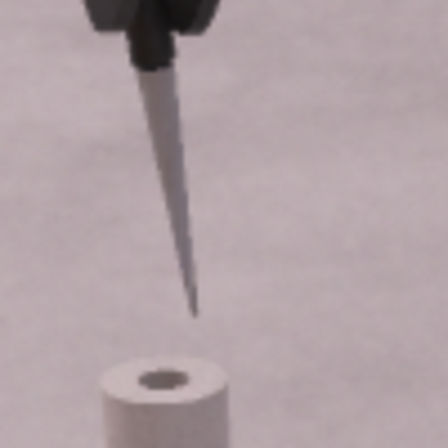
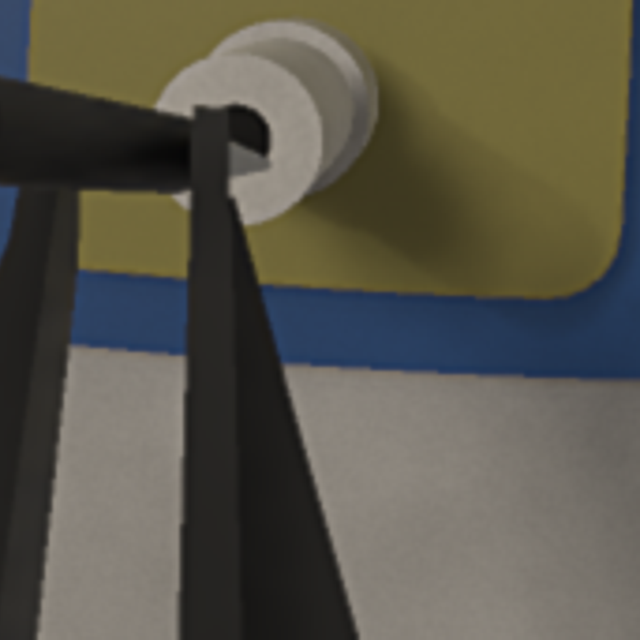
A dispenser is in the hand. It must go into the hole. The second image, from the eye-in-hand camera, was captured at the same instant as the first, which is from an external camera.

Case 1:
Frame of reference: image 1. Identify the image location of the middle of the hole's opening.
(164, 379)
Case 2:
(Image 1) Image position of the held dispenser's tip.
(194, 315)
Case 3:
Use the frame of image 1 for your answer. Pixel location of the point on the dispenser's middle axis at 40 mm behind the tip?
(149, 33)
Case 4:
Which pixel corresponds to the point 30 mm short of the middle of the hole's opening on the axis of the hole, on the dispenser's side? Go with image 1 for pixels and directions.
(154, 176)
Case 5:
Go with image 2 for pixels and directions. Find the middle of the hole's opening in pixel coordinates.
(235, 139)
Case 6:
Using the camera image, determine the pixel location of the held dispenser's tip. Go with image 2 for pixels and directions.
(266, 164)
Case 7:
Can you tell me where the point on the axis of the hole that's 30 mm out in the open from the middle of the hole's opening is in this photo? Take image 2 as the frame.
(183, 173)
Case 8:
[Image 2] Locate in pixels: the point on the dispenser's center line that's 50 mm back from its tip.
(127, 148)
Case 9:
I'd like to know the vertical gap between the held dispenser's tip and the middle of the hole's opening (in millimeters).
9.3 mm
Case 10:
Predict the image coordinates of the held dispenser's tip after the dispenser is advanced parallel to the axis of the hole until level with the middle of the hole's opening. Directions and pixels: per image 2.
(278, 154)
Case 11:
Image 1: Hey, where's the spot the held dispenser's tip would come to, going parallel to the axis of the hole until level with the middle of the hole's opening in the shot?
(197, 377)
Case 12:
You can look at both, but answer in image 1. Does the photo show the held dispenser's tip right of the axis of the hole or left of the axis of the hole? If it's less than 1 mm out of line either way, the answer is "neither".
Right
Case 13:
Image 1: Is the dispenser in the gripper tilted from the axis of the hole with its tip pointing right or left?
Right
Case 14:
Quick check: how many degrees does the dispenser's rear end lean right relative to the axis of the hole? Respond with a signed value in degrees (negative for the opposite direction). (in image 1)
-6
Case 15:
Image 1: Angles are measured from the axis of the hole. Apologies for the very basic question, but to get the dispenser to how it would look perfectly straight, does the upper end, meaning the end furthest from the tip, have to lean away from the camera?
No
